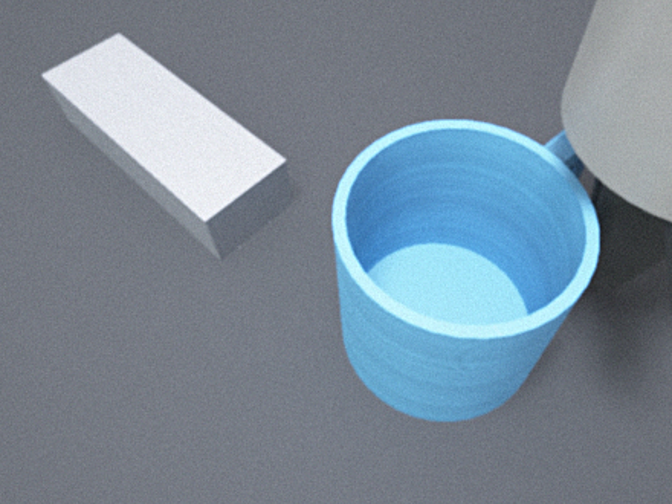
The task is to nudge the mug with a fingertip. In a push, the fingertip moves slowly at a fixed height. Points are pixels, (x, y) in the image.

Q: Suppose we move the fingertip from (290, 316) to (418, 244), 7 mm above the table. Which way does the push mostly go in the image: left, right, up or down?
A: right

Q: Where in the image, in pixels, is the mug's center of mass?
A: (458, 275)

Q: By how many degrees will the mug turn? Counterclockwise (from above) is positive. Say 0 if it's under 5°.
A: -44
